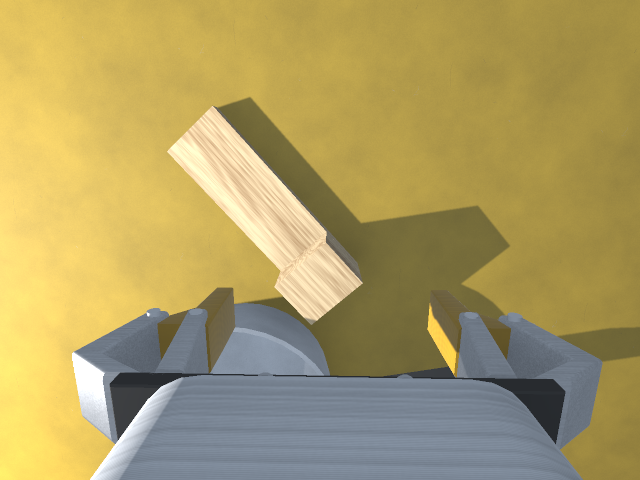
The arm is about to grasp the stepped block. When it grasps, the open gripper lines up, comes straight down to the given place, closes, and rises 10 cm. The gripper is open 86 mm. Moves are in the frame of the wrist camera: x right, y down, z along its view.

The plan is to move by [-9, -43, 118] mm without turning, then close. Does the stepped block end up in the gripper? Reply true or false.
false
